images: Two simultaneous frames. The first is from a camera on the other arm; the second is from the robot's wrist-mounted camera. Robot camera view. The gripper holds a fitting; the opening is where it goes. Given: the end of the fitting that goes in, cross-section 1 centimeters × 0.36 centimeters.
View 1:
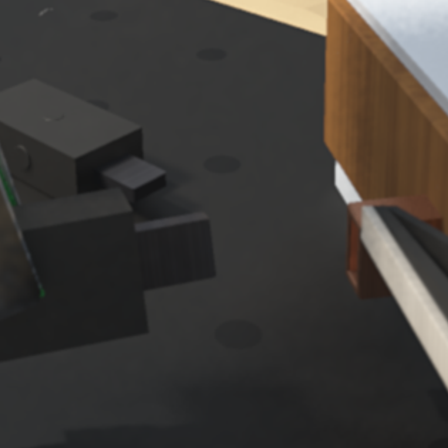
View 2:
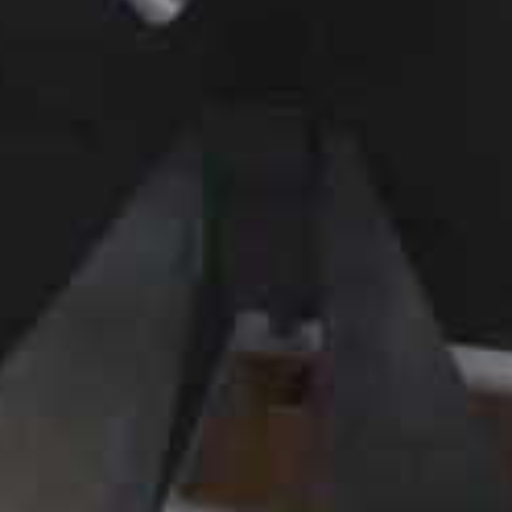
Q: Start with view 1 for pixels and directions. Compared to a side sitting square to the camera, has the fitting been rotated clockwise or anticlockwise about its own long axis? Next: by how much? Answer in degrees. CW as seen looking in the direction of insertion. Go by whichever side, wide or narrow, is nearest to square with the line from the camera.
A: 21 degrees clockwise

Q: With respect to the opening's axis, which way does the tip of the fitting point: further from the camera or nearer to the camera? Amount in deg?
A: 1 degree further

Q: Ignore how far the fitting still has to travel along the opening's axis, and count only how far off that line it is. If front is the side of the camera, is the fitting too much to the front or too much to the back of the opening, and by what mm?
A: Too much to the front, 3 mm.

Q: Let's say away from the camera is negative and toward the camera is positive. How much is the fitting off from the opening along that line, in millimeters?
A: +3 mm

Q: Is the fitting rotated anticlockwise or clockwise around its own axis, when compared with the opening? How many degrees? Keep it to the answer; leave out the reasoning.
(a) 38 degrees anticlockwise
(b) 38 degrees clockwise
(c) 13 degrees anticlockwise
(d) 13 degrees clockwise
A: c

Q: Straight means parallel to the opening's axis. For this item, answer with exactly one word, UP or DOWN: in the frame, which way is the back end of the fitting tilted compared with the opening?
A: DOWN

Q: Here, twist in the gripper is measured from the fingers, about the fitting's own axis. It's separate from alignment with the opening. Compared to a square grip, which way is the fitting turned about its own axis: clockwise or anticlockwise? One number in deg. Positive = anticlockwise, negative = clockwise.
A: 0
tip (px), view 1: (210, 244)
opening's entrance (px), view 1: (352, 251)
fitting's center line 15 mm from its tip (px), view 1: (119, 261)
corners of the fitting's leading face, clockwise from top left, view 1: (204, 213), (209, 219), (216, 275), (211, 268)
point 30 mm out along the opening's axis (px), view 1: (173, 271)
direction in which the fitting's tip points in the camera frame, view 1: [0.98, -0.15, 0.15]
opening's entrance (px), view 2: (297, 378)
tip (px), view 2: (285, 315)
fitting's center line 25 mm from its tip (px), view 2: (272, 203)
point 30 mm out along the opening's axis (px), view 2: (293, 270)
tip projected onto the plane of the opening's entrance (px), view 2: (289, 397)
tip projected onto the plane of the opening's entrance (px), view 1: (353, 228)

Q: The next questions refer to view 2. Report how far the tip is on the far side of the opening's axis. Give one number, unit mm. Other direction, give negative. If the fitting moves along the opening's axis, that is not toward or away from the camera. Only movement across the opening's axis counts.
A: -4

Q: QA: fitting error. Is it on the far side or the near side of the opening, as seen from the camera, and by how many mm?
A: Near side, 4 mm
